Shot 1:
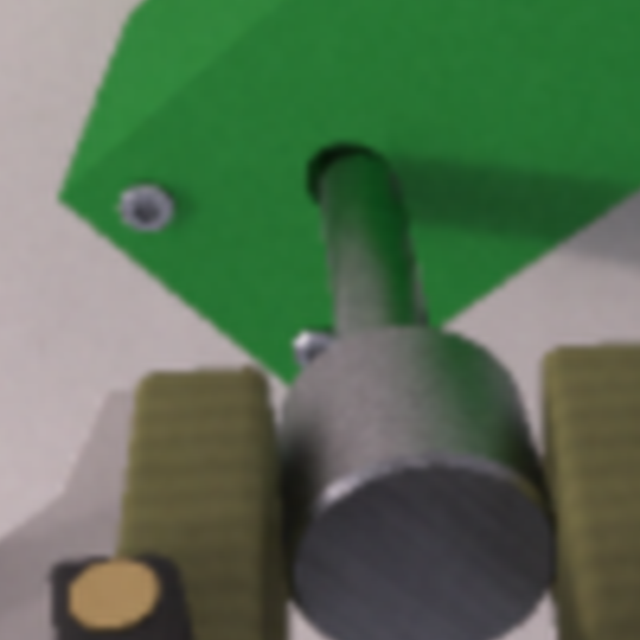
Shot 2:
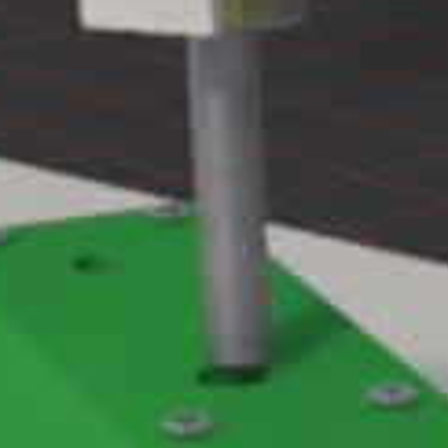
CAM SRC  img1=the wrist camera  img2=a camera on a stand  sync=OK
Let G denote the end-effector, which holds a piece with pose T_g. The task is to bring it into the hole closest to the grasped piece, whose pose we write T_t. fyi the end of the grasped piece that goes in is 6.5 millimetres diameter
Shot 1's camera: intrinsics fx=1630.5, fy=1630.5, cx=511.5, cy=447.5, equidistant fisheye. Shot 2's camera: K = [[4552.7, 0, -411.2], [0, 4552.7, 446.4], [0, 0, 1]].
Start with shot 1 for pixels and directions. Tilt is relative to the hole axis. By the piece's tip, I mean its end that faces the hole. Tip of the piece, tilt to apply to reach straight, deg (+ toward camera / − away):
6°
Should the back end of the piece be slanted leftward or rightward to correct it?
It should be slanted leftward.
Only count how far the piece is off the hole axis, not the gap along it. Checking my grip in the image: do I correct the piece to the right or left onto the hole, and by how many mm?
Left, 1.0 mm
